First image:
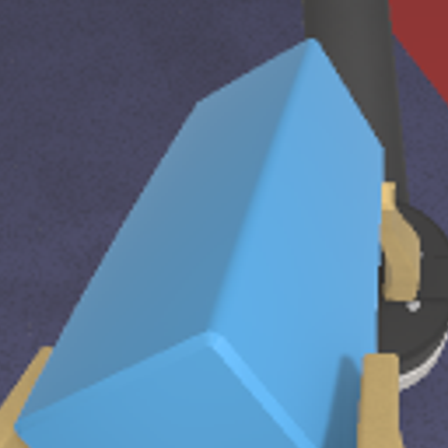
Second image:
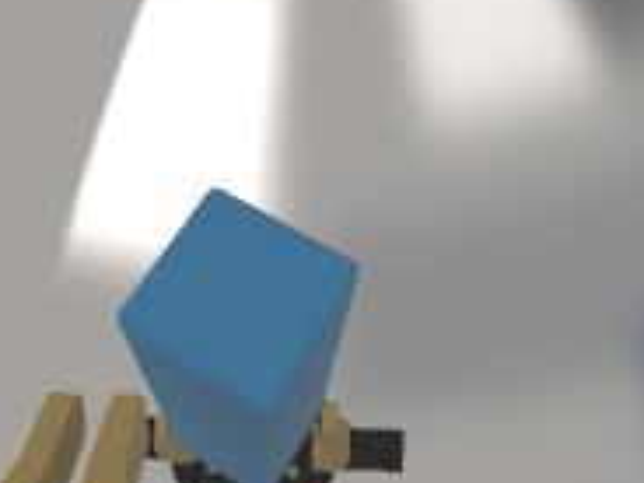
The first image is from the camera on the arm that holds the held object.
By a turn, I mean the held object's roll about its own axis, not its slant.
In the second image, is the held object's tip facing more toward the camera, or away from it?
toward
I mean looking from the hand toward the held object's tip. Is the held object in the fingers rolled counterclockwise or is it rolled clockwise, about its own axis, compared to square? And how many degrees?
28° counterclockwise
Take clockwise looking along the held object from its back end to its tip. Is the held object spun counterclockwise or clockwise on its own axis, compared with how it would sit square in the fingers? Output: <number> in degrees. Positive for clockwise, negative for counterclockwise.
-28
